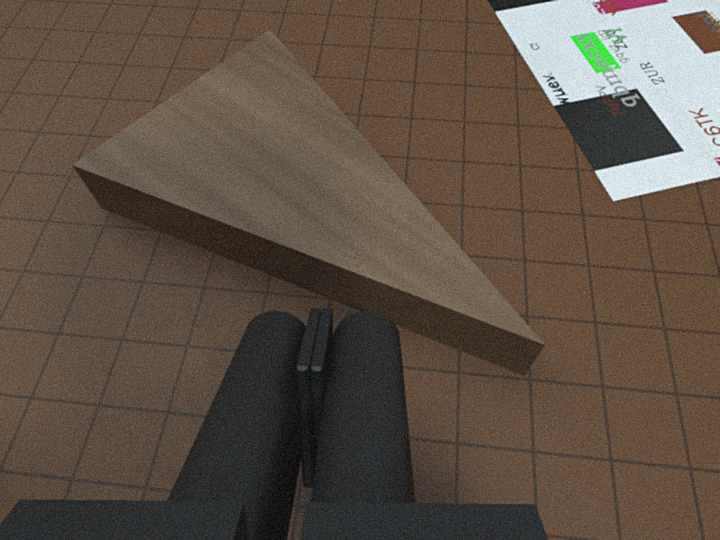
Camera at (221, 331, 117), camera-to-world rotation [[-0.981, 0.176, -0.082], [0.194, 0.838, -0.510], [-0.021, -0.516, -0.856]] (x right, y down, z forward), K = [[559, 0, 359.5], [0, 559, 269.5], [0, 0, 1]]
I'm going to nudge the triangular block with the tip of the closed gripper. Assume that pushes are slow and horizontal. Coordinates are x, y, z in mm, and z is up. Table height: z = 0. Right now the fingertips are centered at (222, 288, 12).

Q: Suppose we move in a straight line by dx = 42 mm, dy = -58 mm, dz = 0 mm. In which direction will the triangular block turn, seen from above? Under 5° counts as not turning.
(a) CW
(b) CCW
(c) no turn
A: a
